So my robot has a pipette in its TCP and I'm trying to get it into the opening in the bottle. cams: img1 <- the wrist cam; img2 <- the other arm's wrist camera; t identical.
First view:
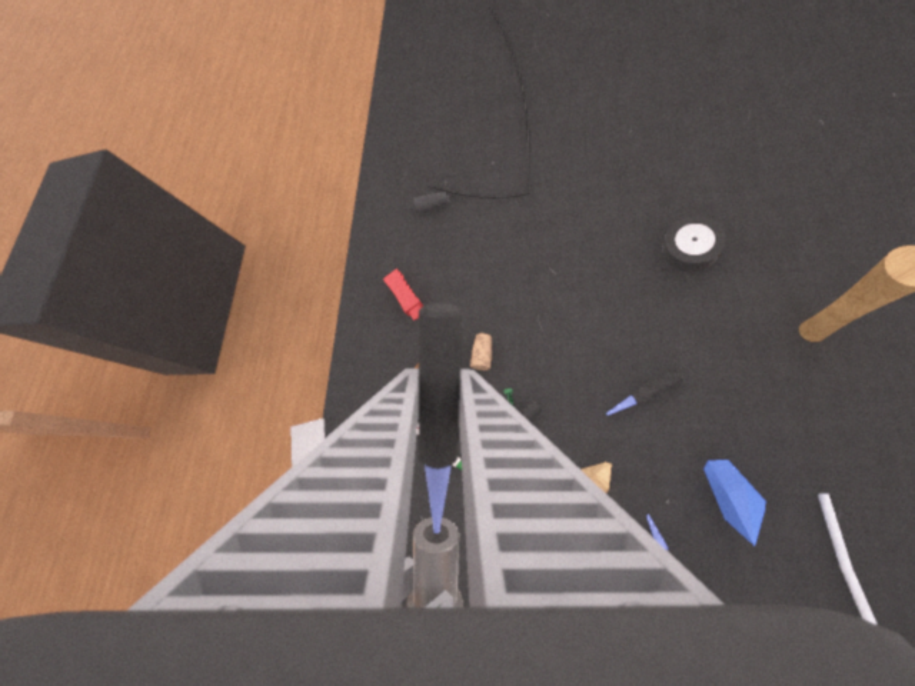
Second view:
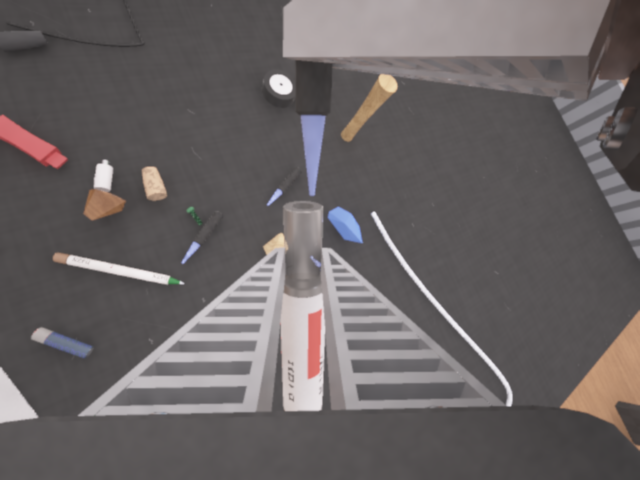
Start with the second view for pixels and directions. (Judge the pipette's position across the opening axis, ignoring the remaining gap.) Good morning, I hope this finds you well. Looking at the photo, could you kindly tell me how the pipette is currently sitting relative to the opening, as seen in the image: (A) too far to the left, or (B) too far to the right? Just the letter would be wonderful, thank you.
B
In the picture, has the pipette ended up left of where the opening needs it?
No
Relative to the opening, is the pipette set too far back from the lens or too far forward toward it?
Too far forward toward the lens, 3 mm.
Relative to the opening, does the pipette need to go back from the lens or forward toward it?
Back from the lens, 3 mm.
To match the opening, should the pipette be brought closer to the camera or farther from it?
Farther
